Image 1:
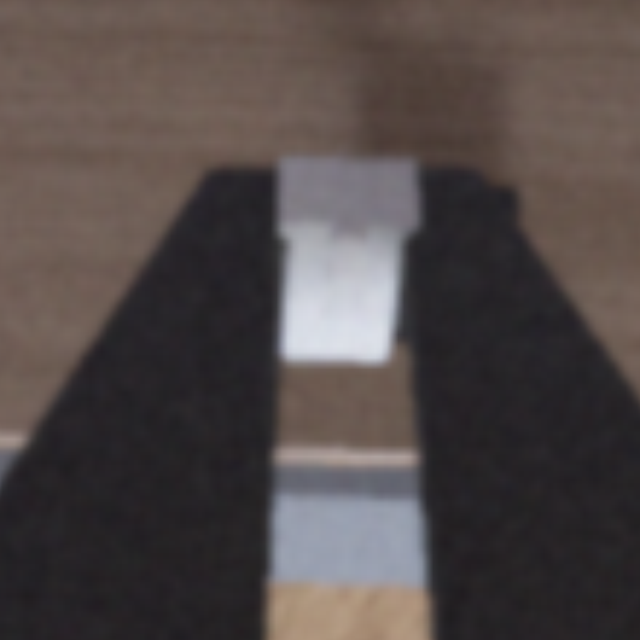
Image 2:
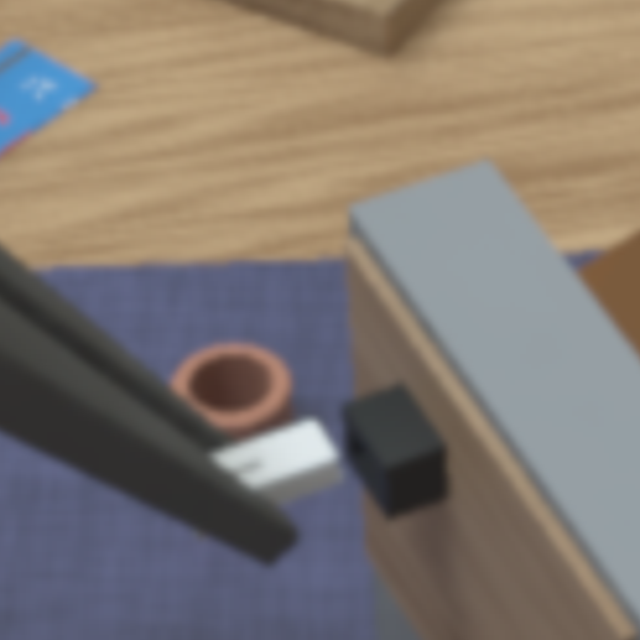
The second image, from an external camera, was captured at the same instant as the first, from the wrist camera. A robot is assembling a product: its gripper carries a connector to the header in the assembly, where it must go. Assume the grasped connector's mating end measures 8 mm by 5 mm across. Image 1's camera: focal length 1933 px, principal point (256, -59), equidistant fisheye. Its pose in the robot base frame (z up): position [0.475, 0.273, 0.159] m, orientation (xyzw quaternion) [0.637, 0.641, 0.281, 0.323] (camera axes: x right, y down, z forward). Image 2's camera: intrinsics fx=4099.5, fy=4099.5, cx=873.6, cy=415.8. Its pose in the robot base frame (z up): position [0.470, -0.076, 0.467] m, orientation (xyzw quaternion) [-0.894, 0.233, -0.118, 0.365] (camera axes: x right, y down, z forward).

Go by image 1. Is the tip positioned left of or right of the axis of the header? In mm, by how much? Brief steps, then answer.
Tip at (334, 332), header at (438, 237)
Gap along the axis ≈ 8.4 mm
Pushed straight in, it lands at (333, 380)
Its miss has a component of 93.5 px left
Scale that way ≈ 12.1 px/mm
Offset = 93.5 / 12.1 = 7.7 mm
Final answer: 7.7 mm left

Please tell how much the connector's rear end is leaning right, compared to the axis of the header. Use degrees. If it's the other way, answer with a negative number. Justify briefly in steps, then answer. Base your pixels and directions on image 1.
Tip at (334, 332)
10 mm back along its center line: (341, 266)
If it were straight, that would be at (336, 268)
The difference has a component of 4.2 px right
At about 13.75 px/mm, that's 4.2 / 13.75 = 0.3 mm
Its rear end leans asin(0.3 / 10) = 2° that way, so its tip points left
Final answer: +2

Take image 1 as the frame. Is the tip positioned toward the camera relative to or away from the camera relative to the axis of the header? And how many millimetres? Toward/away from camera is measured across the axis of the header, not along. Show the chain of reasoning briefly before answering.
Image 1: tip at (334, 332), header at (438, 237)
Image 2: tip at (328, 450), header at (364, 462)
Let g be the gap along the axis, d the offset away from image 1's camera, and s the offset to the right in image 1
s ≈ -7.7 mm
In image 1 it looks -8.1 mm out along the axis: 0.51 g + 0.86 d + 0.04 s = -8.1
In image 2 it looks 3.9 mm out along the axis: 0.96 g + 0.21 d + 0.17 s = 3.9
Solving: g = 8.5 mm, d = -14.1 mm
Final answer: 14.1 mm toward
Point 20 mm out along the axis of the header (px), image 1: (453, 104)
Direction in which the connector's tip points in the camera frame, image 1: [-0.01, 0.65, 0.76]
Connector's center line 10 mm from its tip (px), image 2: (255, 476)
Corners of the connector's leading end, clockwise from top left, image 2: (314, 417), (338, 456), (341, 484), (317, 445)
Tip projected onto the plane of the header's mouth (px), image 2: (387, 429)
